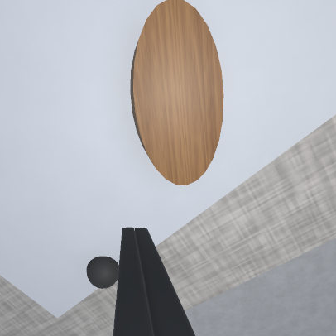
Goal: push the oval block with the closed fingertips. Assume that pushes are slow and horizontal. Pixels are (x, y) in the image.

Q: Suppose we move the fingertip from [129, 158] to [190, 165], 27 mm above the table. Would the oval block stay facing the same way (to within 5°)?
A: No.
